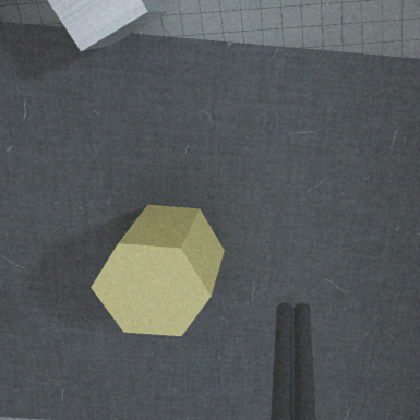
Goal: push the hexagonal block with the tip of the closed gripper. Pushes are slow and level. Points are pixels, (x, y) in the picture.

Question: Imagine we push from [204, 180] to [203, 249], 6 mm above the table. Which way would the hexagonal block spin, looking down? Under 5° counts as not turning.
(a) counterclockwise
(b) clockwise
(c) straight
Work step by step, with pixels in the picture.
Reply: In the picture, it goes mostly down.
The center of mass is at [163, 267]. Projected to the push's height, it's at [171, 252].
The push's line passes right of the center of mass.
Pushing down, right of the center of mass, turns it clockwise.
Answer: b
